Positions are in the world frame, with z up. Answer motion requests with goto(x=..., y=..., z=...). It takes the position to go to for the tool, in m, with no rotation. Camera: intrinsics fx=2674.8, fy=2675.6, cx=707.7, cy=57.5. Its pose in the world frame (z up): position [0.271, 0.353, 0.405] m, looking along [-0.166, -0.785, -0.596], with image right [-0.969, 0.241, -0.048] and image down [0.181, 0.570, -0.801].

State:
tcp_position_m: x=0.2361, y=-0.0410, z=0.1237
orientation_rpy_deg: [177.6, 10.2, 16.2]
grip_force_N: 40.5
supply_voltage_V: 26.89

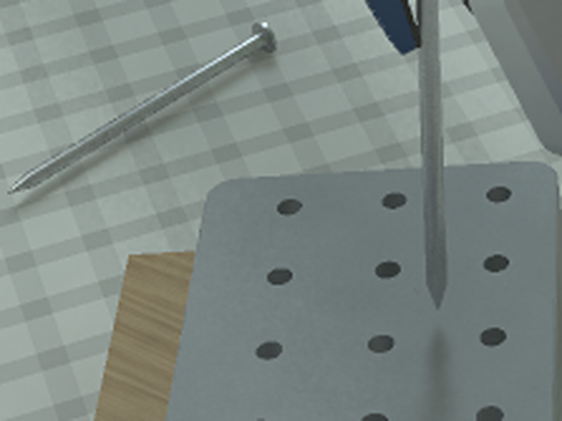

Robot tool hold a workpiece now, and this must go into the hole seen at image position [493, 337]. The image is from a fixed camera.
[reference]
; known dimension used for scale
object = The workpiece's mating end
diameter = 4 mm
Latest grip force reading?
40.5 N
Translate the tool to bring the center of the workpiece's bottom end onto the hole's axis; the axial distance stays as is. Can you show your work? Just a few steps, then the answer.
Now at x=0.2361, y=-0.0410, z=0.1237
Move by x=-0.0090, y=0.0084, z=0.0000
x: 0.2361 - 0.0090 = 0.2271
y: -0.0410 + 0.0084 = -0.0326
z: 0.1237 + 0.0000 = 0.1237
=> goto(x=0.2271, y=-0.0326, z=0.1237)
